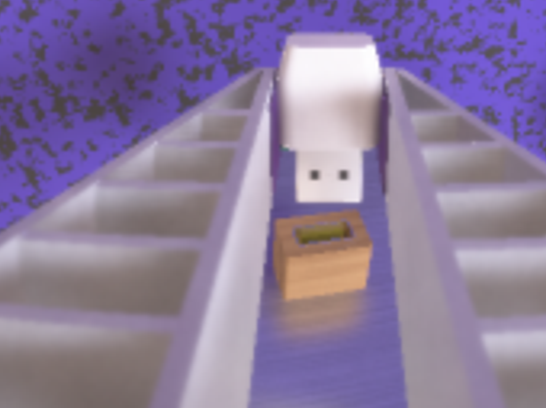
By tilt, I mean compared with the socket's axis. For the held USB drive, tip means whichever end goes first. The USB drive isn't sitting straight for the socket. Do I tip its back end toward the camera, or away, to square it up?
Toward
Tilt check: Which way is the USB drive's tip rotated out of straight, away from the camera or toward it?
The tip is rotated 13° toward the camera.
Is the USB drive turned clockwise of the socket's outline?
Yes.
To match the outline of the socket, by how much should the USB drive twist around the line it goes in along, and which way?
Anticlockwise, 16°.
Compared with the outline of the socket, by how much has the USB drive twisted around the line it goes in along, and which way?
Clockwise, 16°.
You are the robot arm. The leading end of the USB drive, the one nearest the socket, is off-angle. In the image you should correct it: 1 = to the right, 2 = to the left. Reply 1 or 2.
2
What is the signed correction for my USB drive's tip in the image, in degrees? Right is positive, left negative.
-5°
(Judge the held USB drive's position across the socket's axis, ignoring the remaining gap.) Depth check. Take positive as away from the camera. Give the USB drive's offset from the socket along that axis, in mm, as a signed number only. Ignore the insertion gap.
-17
